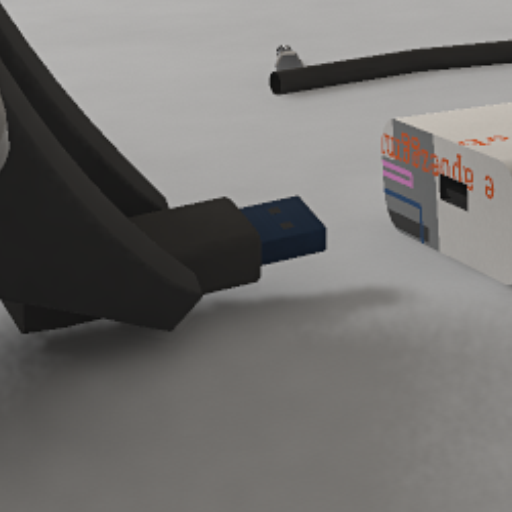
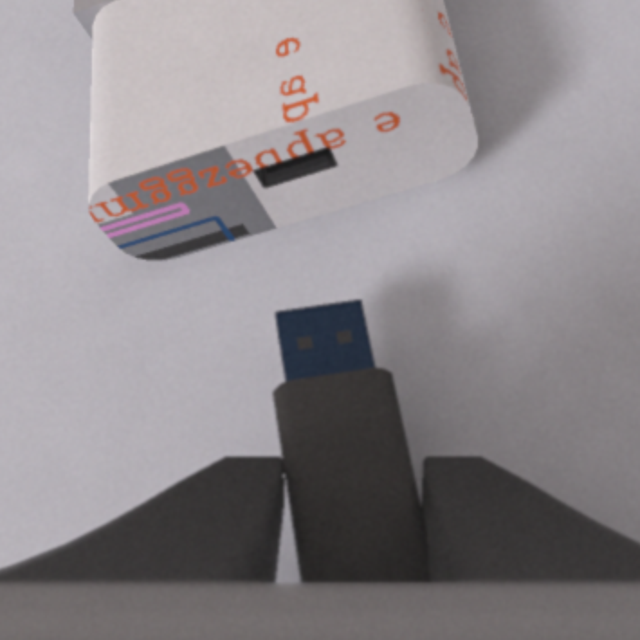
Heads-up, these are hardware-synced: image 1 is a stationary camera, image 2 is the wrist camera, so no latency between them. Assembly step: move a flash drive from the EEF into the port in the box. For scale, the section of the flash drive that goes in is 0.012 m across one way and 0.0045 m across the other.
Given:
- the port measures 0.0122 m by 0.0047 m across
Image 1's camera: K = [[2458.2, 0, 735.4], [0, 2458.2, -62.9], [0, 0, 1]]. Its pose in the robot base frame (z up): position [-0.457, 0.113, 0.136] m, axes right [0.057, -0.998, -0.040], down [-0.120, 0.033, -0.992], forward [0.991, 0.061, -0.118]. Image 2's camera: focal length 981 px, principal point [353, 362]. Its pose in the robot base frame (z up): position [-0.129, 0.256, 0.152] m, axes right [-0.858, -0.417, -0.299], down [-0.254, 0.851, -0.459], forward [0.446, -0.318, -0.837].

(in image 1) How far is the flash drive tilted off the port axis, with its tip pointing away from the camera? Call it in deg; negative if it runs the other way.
1.3
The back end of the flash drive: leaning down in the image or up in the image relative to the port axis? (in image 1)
down
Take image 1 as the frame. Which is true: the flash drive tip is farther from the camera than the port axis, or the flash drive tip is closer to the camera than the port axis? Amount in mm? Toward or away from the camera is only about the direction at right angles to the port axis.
0.1 mm closer
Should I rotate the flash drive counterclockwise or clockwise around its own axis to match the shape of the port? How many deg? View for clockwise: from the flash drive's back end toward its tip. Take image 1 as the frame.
17.4° counterclockwise
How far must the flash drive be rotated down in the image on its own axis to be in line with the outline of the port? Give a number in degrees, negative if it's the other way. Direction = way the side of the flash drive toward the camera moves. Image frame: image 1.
-17.4
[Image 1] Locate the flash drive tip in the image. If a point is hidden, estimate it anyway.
[312, 222]
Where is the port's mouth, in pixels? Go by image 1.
[453, 192]
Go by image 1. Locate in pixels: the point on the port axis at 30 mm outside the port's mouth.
[285, 218]
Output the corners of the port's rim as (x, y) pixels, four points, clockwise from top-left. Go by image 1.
[438, 172], [467, 184], [468, 212], [440, 199]
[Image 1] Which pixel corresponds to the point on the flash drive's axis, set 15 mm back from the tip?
[226, 242]
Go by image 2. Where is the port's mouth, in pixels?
[295, 168]
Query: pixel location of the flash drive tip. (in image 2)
[318, 312]
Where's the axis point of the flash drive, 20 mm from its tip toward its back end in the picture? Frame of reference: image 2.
[342, 444]
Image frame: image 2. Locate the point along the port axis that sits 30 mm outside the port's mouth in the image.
[315, 336]
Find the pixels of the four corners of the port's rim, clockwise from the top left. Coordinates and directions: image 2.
[251, 170], [329, 145], [339, 166], [263, 189]
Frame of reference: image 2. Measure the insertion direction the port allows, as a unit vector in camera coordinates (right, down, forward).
[-0.12, -0.85, 0.51]
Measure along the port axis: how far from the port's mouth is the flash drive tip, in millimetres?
25.5 mm
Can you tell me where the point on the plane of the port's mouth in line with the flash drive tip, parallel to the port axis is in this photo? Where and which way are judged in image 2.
[301, 172]
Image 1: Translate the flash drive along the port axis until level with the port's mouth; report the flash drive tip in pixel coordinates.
[454, 200]
